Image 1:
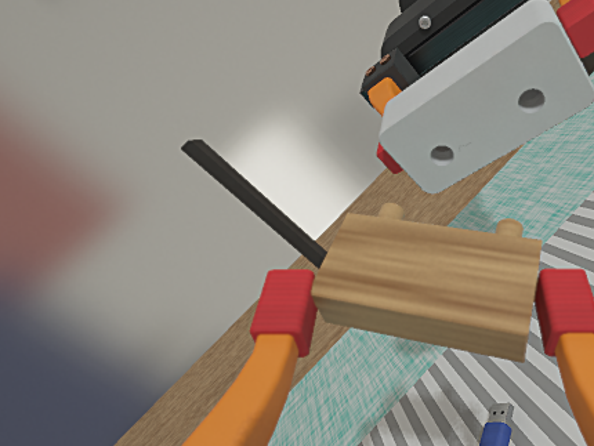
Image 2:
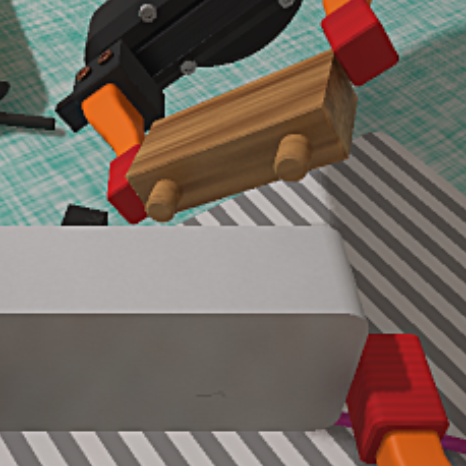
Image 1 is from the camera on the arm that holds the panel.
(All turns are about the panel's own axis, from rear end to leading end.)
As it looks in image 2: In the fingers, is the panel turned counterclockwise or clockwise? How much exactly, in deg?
clockwise, 6°
